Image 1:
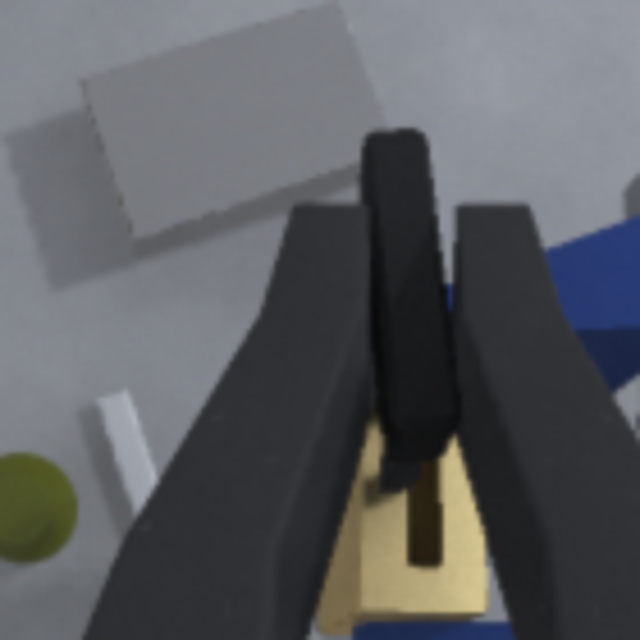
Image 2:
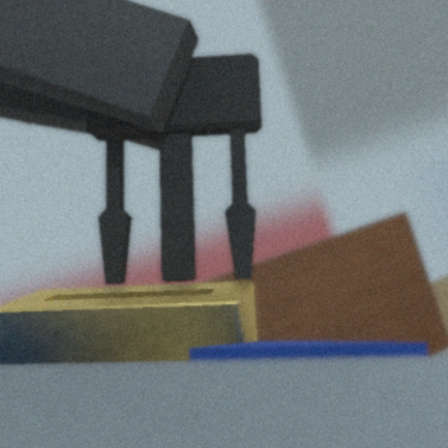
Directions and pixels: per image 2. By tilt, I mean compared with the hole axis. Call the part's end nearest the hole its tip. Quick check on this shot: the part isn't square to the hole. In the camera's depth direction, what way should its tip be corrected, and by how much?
Away from the camera, 10°
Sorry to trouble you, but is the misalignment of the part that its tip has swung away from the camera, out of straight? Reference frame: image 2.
No
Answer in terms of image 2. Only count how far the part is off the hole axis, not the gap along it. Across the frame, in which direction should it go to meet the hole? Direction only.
left
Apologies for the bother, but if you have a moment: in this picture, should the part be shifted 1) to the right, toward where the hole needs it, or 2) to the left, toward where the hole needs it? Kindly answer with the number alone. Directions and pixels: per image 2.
2
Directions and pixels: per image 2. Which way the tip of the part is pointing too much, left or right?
It points too much to the left.
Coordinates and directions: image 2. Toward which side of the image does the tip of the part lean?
Left
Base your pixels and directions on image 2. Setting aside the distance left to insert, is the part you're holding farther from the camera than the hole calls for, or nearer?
Farther
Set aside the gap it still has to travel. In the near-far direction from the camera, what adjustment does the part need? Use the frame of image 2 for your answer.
Move it nearer the camera.
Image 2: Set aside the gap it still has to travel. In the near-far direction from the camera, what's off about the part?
It's too far from the camera.
